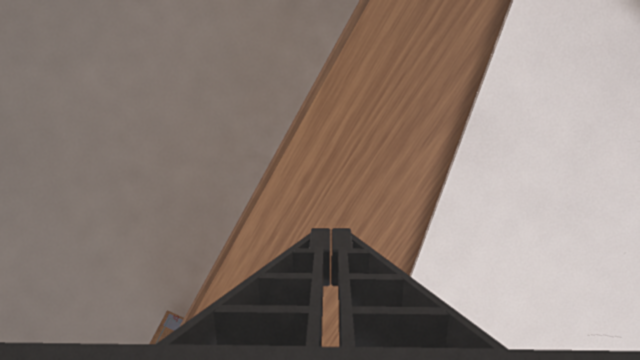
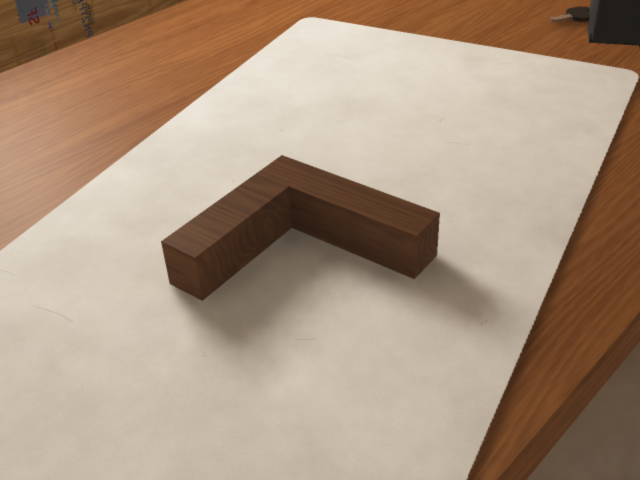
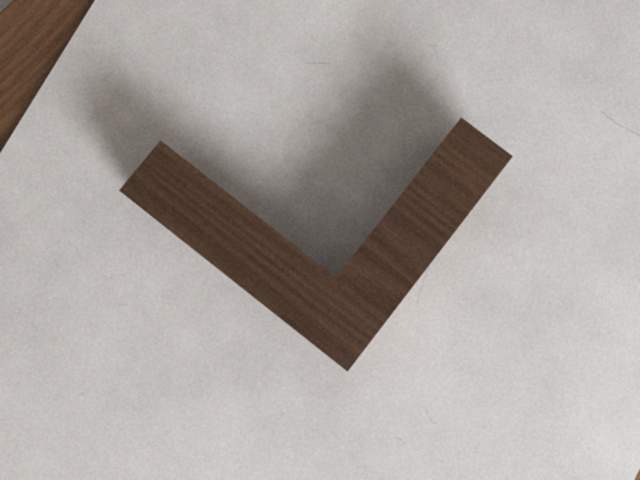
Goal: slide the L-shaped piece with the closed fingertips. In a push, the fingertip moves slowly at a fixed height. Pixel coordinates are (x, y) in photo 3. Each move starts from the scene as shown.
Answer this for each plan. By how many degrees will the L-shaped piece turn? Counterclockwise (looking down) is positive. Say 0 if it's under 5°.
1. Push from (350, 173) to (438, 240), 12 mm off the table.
-25
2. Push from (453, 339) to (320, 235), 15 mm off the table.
0
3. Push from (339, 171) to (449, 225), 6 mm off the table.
-26
